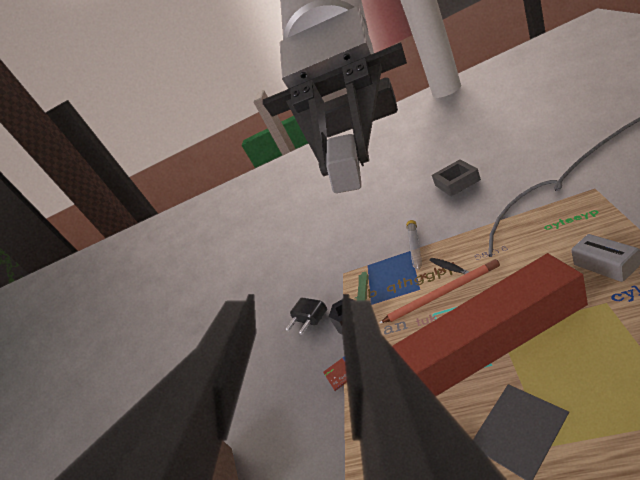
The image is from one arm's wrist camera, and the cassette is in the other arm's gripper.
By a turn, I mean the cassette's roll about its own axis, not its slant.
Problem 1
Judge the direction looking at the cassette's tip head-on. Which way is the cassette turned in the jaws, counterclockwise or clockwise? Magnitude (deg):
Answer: Clockwise, 10°
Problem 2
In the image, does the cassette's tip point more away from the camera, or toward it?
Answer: Toward
